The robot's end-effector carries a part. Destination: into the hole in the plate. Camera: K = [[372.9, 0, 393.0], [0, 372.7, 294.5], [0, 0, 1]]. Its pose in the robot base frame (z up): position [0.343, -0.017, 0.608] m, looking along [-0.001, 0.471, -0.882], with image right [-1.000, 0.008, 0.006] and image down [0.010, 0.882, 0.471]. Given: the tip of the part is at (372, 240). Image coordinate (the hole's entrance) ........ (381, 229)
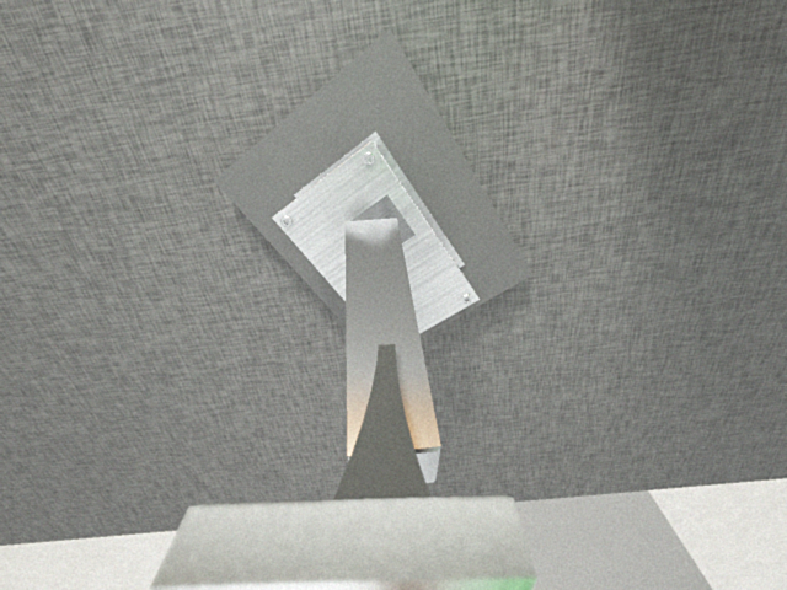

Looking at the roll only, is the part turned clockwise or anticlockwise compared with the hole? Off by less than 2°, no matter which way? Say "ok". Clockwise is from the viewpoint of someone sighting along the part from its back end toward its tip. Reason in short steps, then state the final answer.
Across its tip, its midline runs from (349, 241) to (395, 238)
Matched to the hole, that would run from (354, 251) to (391, 228)
So it's rolled about 33° clockwise
Final answer: clockwise
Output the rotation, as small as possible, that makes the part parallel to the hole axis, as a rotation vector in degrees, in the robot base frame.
[16, 5, 0]
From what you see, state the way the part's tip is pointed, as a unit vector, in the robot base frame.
[0.09, -0.28, -0.95]
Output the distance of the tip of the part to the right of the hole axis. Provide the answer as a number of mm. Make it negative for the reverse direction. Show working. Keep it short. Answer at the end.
Tip at (372, 240), hole at (381, 229)
Gap along the axis ≈ 7.4 mm
Pushed straight in, it lands at (373, 235)
Its miss has a component of 7.8 px to the left
Scale that way ≈ 1.99 px/mm
Offset = 7.8 / 1.99 = 3.9 mm
Final answer: -3.9
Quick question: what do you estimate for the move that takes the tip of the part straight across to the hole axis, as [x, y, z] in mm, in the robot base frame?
[-4.3, -2.7, 0.0]
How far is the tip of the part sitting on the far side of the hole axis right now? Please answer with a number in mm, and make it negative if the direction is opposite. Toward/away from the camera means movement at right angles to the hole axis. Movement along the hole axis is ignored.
3.2
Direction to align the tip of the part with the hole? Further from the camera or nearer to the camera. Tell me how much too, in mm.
nearer, 3.2 mm
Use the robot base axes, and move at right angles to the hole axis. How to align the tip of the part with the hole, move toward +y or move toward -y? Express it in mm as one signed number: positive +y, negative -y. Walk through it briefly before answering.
Move to the right ≈ 3.9 mm, along [-0.99, 0.12, 0.00]
Move further from the camera ≈ -3.2 mm, along [0.12, 0.99, 0.00]
y: 3.9 × 0.12 + -3.2 × 0.99 = -2.7 mm
Final answer: -2.7
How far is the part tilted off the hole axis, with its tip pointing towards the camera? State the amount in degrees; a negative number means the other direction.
16
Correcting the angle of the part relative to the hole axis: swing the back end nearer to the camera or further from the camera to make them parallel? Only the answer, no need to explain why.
nearer
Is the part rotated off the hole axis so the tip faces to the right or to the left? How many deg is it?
left, 7°
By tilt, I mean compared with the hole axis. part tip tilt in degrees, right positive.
-7
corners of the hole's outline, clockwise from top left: (346, 224), (387, 194), (416, 235), (376, 262)
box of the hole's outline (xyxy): [346, 194, 416, 262]
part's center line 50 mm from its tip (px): (380, 315)
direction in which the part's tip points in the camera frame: [-0.10, -0.70, 0.71]
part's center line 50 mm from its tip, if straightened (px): (366, 286)
